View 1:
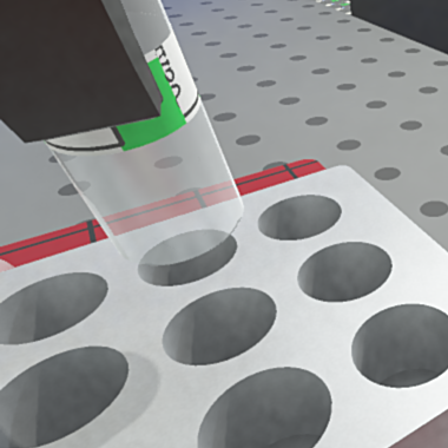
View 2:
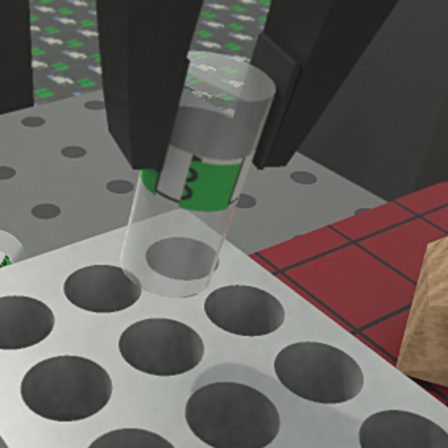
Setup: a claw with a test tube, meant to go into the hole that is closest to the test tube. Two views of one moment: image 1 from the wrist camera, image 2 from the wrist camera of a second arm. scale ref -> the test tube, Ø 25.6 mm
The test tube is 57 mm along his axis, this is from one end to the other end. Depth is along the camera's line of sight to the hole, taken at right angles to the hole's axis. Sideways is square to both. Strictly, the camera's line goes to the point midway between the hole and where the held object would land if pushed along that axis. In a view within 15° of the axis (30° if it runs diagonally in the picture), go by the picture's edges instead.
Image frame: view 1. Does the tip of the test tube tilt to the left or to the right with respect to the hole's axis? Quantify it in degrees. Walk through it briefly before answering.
Tip at (183, 224)
20 mm back along its center line: (144, 151)
If it were straight, that would be at (153, 143)
The difference has a component of 10.8 px to the left
At about 5.87 px/mm, that's 10.8 / 5.87 = 1.8 mm
Its back end leans asin(1.8 / 20) = 5° that way, so its tip points to the right
Answer: right, 5 degrees
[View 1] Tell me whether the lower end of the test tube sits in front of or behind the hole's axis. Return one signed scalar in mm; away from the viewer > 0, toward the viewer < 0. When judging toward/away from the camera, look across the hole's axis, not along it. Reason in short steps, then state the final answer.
View 1: tip at (183, 224), hole at (221, 323)
View 2: tip at (164, 270), hole at (161, 345)
Let g be the gap along the axis, d the offset away from view 1's camera, and s the offset to the right in view 1
s ≈ -0.4 mm
In view 1 it looks 23.2 mm out along the axis: 0.76 g + 0.65 d = 23.2
In view 2 it looks 20.8 mm out along the axis: 0.74 g - 0.4 d + 0.54 s = 20.8
Solving: g = 29.2 mm, d = 1.5 mm
Answer: 1.5
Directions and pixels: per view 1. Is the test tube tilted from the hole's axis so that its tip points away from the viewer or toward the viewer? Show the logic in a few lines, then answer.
Tip at (183, 224)
20 mm back along its center line: (144, 151)
If it were straight, that would be at (153, 143)
The difference has a component of 4.8 px toward the viewer
At about 2.03 px/mm, that's 4.8 / 2.03 = 2.4 mm
Its back end leans asin(2.4 / 20) = 7° that way, so its tip points away from the viewer
Answer: away
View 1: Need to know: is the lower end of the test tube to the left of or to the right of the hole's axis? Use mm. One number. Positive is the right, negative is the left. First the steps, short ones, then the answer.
Tip at (183, 224), hole at (221, 323)
Gap along the axis ≈ 29.3 mm
Pushed straight in, it lands at (218, 319)
Its miss has a component of 1.6 px to the left
Scale that way ≈ 4.59 px/mm
Offset = 1.6 / 4.59 = 0.3 mm
Answer: -0.3
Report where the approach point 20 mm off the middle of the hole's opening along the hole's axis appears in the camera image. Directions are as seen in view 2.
(166, 294)
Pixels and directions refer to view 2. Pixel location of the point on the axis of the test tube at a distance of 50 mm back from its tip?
(212, 102)
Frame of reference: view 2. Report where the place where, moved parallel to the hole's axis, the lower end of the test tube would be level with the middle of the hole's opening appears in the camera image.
(157, 348)
